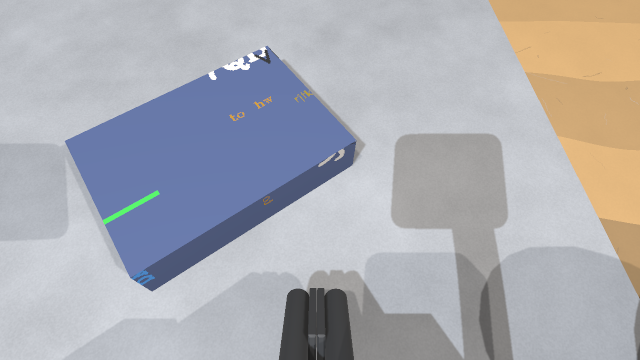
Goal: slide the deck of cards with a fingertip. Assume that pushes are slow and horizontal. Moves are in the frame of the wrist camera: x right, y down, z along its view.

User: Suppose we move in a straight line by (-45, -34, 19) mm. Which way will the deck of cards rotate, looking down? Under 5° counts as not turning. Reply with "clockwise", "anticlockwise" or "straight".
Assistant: clockwise
